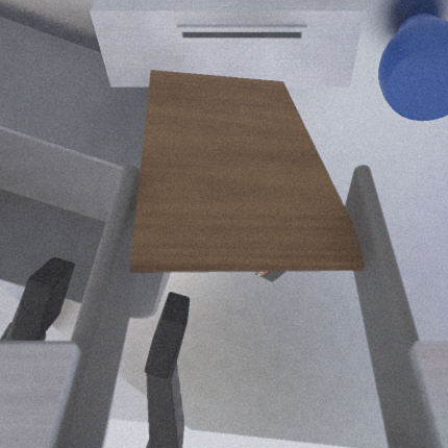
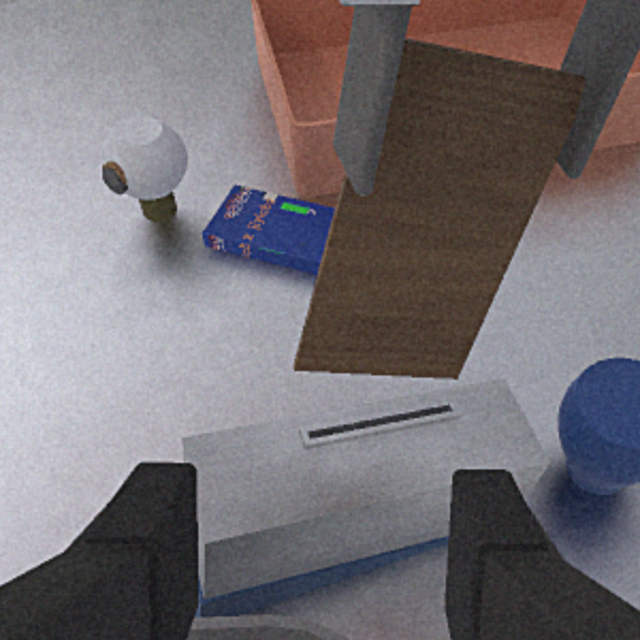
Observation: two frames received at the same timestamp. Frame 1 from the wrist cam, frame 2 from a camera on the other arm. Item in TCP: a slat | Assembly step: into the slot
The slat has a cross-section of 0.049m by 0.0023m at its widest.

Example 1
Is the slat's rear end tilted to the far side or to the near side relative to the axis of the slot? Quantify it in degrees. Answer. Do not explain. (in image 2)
11° to the far side

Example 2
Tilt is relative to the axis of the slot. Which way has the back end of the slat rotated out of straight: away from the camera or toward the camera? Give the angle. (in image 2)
Away from the camera, 11°

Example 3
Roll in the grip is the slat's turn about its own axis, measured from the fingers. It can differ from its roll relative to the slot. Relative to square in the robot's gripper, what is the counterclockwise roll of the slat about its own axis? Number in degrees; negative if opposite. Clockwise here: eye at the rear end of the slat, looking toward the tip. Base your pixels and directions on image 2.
-9

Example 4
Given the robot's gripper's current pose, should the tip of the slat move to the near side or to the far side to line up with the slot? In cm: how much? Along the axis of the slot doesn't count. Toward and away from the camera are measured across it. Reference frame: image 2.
0.6 cm to the far side

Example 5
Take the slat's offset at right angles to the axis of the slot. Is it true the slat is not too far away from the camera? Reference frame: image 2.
Yes

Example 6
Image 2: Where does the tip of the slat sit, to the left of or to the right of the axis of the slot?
Left

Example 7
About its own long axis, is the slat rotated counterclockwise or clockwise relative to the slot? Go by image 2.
Clockwise
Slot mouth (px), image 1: [242, 35]
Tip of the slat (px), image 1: [218, 78]
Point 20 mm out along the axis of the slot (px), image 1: [241, 59]
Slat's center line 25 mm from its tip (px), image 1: [225, 110]
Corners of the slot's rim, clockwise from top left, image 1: [182, 32], [301, 32], [301, 38], [182, 38]
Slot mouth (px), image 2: [383, 420]
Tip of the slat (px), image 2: [378, 372]
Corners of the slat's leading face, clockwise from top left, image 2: [293, 365], [455, 374], [457, 379], [294, 371]
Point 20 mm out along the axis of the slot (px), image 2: [395, 382]
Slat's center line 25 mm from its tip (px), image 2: [402, 304]
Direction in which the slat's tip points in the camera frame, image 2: [-0.26, 0.76, 0.59]
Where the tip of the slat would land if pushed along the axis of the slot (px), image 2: [361, 430]
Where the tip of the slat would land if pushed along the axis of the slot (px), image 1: [222, 40]
